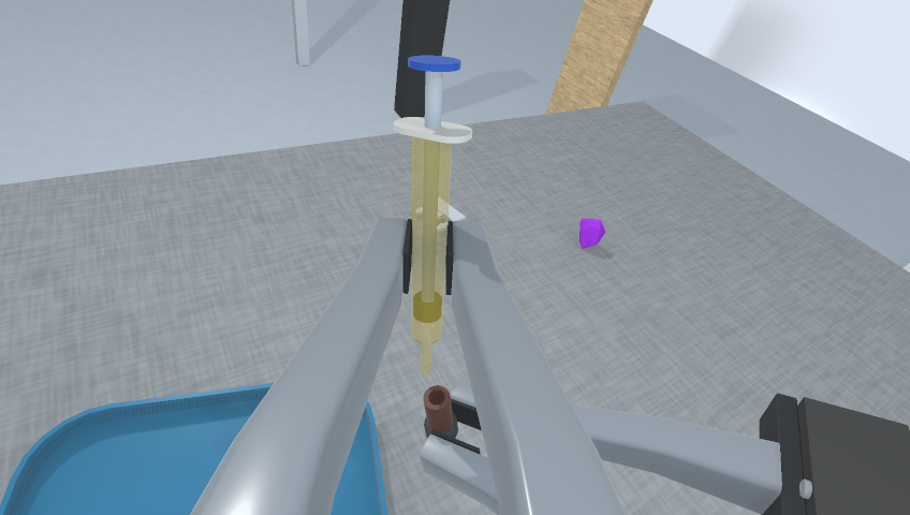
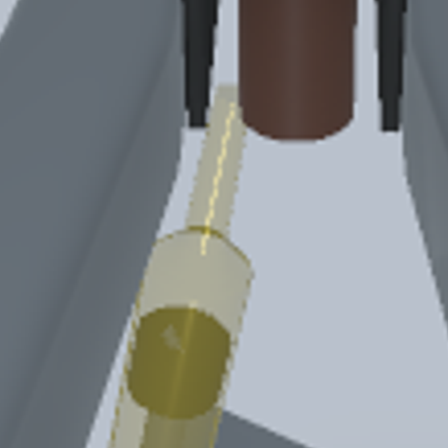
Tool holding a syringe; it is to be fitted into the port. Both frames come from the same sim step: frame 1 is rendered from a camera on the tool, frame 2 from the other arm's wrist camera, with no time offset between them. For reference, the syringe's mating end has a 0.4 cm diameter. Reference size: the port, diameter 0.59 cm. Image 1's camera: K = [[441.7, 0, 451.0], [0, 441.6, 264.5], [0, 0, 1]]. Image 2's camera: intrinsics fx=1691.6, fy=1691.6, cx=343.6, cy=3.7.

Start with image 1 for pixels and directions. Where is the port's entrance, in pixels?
x=436, y=397

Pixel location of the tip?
x=425, y=373

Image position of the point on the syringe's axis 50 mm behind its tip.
x=429, y=252

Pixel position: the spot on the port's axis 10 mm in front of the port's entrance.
x=434, y=380

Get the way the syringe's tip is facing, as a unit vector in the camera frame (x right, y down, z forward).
[-0.05, 0.83, 0.55]

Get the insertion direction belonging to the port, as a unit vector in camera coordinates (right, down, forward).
[0.06, 0.74, 0.67]

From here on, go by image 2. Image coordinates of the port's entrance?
x=296, y=110

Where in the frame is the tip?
x=234, y=93

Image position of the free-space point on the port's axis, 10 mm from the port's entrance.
x=296, y=208

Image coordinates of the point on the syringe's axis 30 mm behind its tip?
x=178, y=361

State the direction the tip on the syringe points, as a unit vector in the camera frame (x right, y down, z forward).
[0.20, -0.87, -0.46]

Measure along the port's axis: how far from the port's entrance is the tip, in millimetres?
2.9 mm

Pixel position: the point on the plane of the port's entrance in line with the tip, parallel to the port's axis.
x=234, y=64

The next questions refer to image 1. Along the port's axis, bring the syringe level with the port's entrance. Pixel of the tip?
x=426, y=377

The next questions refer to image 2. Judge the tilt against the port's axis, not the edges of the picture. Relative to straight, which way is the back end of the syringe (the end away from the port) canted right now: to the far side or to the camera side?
Camera side

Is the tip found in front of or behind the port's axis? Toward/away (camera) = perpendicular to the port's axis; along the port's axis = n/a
behind

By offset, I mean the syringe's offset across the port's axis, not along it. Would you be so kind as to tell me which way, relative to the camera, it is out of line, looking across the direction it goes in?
Away from the camera

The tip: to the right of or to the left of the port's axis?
left

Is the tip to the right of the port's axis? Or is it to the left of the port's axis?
left

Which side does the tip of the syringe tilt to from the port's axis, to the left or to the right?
right

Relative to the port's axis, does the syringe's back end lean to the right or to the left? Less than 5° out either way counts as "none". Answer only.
left
